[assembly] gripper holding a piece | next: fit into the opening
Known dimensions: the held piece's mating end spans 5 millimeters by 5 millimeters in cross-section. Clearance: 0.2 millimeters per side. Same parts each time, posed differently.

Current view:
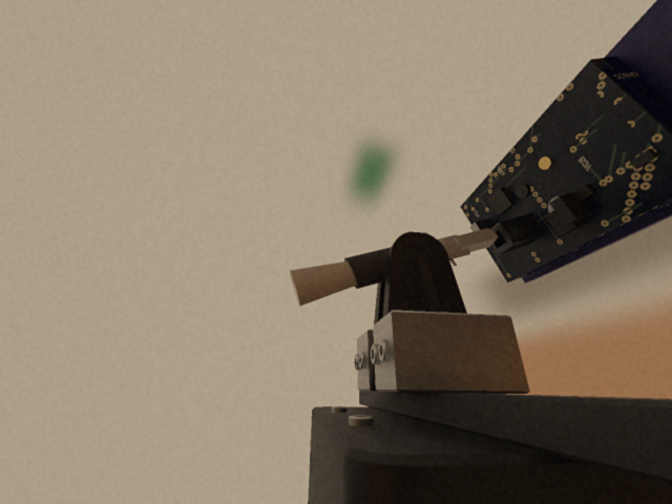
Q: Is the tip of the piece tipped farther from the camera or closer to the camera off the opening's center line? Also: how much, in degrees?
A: Farther, 2°
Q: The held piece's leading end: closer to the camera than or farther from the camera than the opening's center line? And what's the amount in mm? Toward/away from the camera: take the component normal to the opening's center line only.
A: Farther, 0.5 mm
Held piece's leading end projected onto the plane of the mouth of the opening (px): (495, 235)

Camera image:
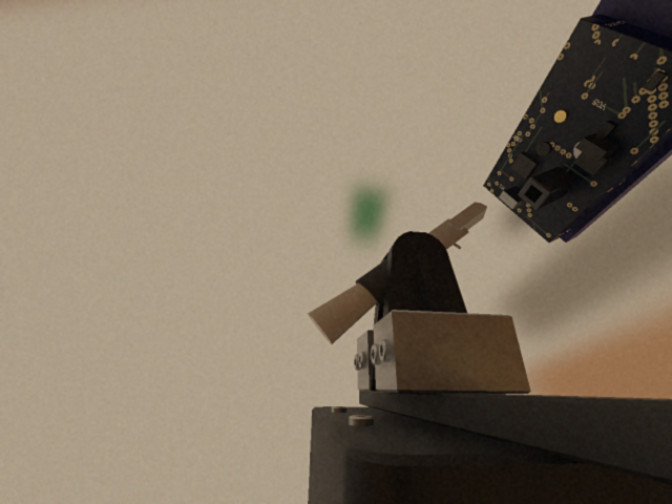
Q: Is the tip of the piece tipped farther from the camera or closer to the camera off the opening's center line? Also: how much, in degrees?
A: Farther, 2°
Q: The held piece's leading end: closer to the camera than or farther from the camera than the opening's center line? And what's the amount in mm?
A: Farther, 2.4 mm
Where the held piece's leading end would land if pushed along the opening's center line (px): (524, 189)

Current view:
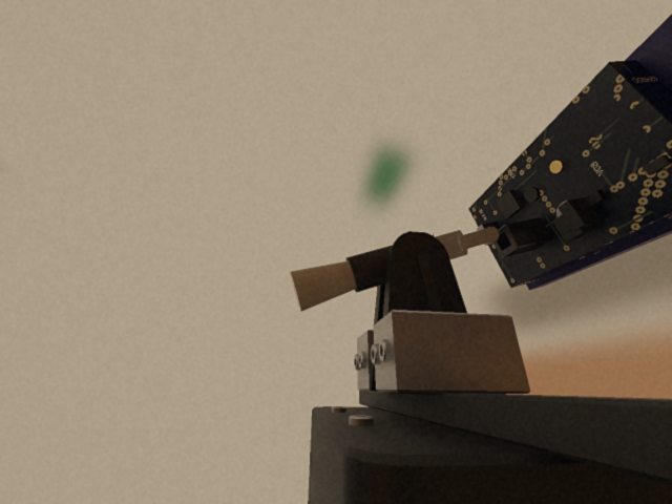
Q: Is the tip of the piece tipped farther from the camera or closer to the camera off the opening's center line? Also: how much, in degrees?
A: Farther, 2°
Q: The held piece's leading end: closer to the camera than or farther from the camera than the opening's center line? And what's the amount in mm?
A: Farther, 1.1 mm
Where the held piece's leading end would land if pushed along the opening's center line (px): (498, 232)

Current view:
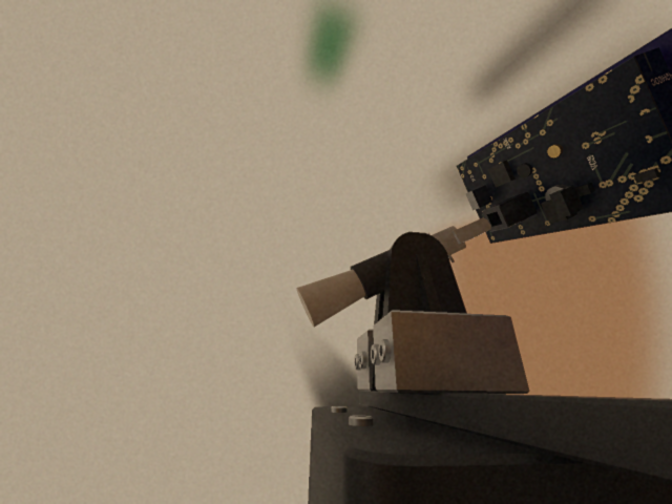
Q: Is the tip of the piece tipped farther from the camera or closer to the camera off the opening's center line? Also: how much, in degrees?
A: Farther, 5°
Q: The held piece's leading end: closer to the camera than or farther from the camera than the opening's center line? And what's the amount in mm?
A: Closer, 2.9 mm
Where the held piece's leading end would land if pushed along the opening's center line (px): (500, 217)

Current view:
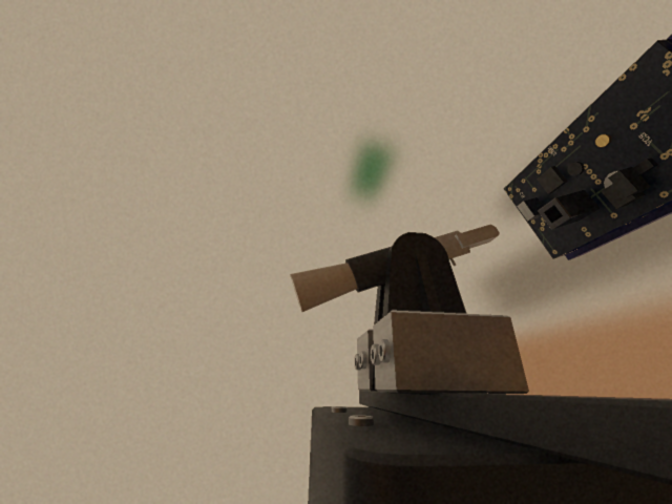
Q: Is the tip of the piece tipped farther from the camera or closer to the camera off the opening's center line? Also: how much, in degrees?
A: 0°
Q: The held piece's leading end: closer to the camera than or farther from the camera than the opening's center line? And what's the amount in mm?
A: 0.0 mm
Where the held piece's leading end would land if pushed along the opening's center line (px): (553, 214)

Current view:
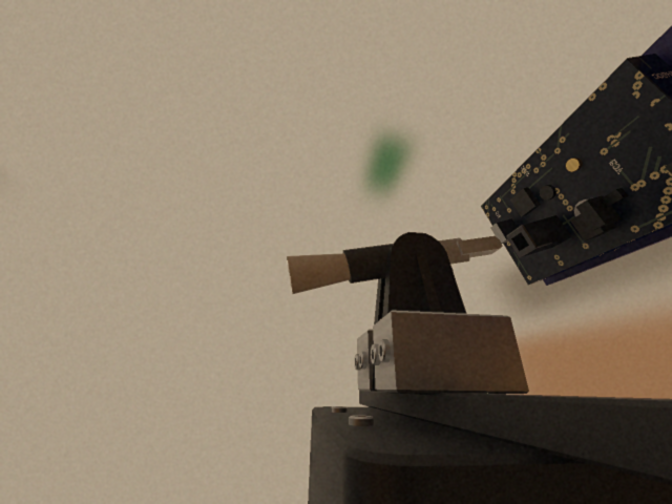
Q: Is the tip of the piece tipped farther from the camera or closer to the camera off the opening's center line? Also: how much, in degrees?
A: Farther, 2°
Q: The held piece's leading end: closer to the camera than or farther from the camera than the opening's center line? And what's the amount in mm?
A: Farther, 1.3 mm
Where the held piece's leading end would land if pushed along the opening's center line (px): (515, 239)

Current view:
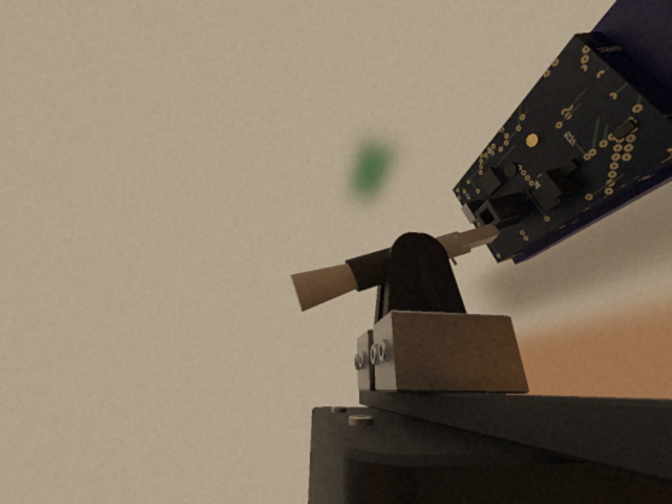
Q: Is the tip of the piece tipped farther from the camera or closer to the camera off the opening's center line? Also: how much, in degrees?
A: 0°
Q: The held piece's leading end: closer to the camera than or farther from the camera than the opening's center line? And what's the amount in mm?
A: Closer, 2.0 mm
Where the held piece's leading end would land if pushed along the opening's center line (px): (496, 231)

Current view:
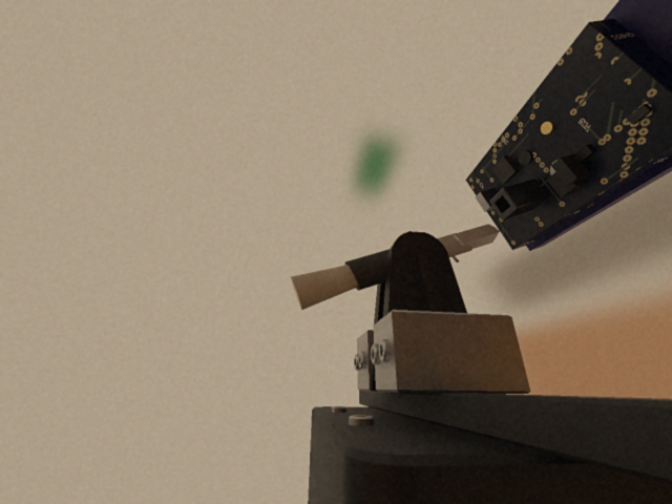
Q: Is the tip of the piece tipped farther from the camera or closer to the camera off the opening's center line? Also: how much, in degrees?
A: Farther, 1°
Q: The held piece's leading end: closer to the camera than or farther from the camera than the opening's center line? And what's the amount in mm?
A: Closer, 2.8 mm
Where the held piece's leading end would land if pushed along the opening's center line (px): (516, 224)
